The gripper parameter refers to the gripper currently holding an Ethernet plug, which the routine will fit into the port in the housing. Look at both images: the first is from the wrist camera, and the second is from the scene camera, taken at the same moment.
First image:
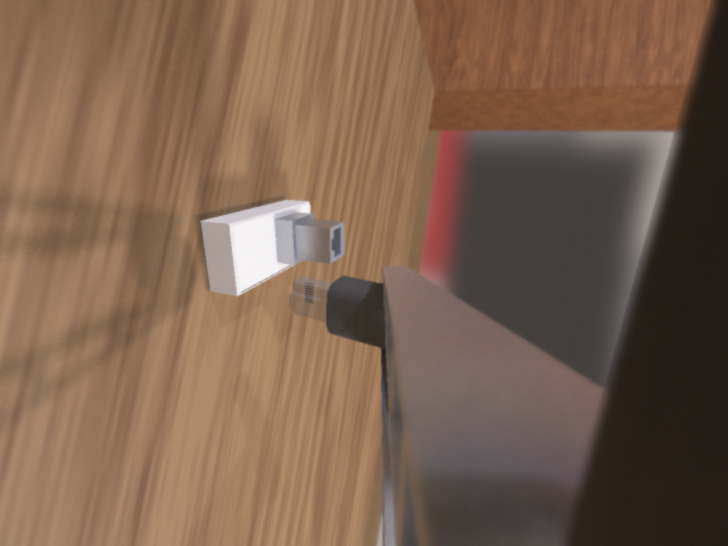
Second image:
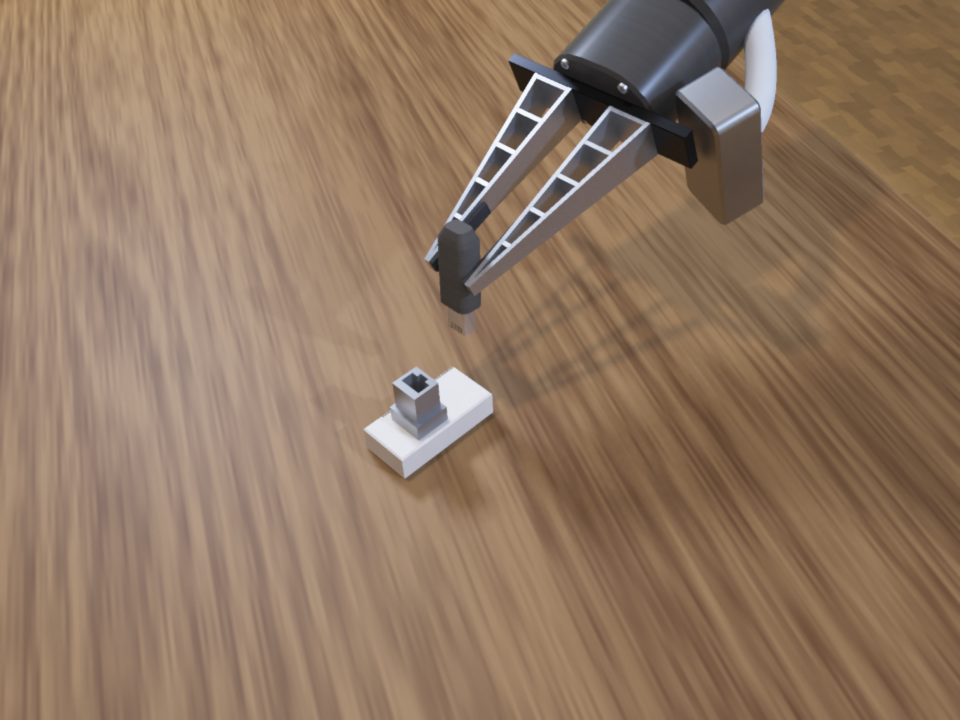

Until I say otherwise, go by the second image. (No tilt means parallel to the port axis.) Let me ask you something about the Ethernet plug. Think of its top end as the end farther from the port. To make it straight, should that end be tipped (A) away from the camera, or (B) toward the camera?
B

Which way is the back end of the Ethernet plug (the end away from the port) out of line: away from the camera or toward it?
Away from the camera

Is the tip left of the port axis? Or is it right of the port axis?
right

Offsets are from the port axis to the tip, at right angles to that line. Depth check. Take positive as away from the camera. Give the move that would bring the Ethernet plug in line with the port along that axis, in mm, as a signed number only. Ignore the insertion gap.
-30.9

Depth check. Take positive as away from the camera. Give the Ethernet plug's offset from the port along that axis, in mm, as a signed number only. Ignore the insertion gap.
+30.9
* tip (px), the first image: (298, 294)
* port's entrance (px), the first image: (337, 242)
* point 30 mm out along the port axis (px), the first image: (405, 249)
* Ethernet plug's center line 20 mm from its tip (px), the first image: (349, 307)
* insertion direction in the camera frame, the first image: [-0.94, -0.13, 0.32]
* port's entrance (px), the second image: (415, 382)
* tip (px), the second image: (461, 328)
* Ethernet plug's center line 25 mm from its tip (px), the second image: (460, 285)
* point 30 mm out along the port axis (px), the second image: (409, 334)
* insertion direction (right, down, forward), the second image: [0.04, 0.72, 0.70]
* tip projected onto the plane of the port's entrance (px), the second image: (461, 332)
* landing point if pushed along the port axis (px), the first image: (292, 293)

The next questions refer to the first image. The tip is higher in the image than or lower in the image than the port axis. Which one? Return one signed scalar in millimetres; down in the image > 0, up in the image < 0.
+21.8

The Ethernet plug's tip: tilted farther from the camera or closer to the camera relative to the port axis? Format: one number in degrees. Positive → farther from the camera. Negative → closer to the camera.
+3

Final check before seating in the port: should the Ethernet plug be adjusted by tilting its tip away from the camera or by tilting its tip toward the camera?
It should be adjusted by tilting its tip 3° toward the camera.
